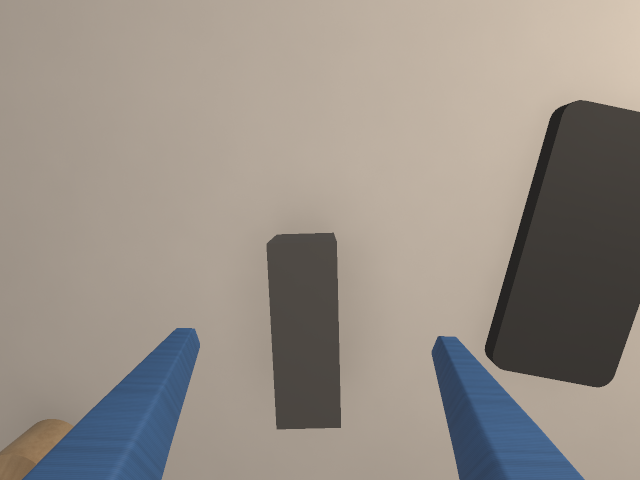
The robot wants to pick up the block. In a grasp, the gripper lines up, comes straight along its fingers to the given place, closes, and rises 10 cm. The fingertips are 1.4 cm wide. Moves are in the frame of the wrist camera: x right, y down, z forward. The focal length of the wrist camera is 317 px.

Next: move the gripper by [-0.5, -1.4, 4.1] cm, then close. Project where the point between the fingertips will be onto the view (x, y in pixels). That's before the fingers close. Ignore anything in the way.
[307, 292]

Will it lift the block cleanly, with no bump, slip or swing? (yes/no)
yes
